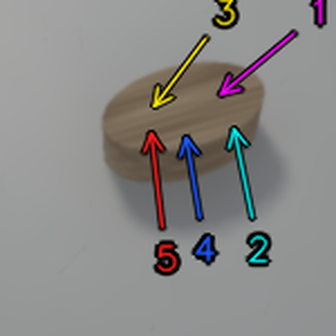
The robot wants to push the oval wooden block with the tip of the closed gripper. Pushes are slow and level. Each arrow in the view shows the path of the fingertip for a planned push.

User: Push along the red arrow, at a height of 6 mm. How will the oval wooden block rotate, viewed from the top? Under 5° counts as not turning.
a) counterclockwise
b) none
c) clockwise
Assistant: c
